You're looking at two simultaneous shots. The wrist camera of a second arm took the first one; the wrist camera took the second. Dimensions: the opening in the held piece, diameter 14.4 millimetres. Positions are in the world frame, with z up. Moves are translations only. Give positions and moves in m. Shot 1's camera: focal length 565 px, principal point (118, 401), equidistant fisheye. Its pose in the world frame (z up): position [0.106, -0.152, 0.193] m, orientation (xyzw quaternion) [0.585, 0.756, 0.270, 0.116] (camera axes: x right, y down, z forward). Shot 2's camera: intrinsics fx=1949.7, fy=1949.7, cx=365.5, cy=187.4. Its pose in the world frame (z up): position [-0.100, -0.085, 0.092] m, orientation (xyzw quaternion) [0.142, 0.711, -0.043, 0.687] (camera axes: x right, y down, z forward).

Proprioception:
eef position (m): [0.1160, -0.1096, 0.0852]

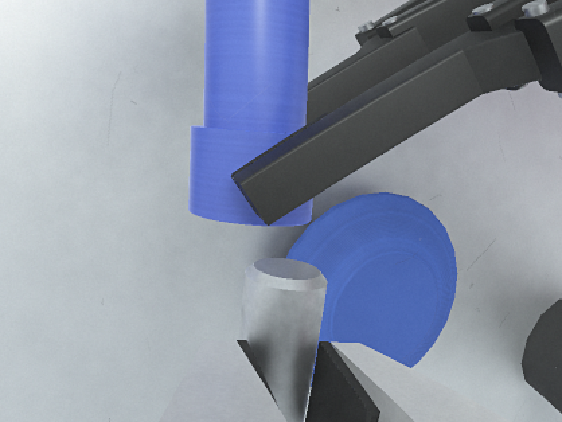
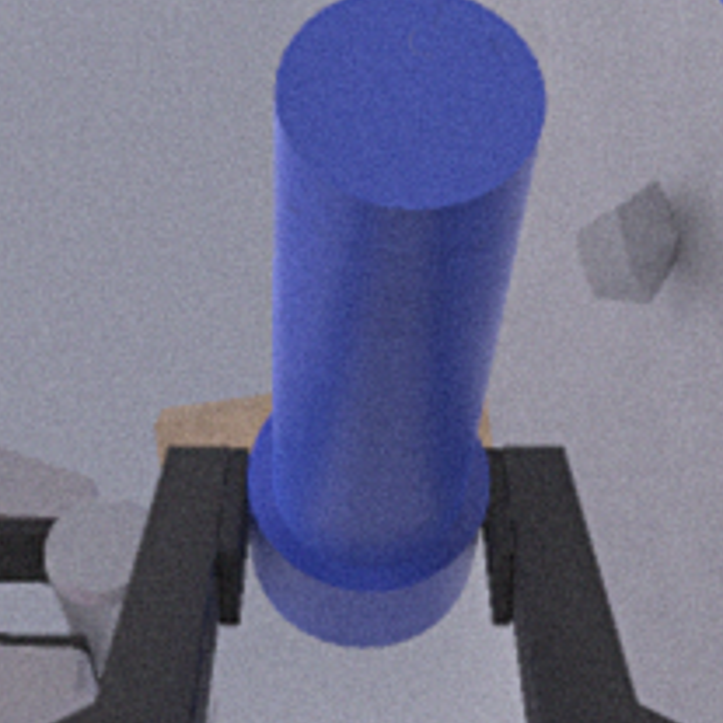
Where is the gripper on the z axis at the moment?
0.0852 m
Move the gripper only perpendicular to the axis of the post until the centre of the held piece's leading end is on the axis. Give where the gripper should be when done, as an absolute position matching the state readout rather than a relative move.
[0.1165, -0.1139, 0.1141]
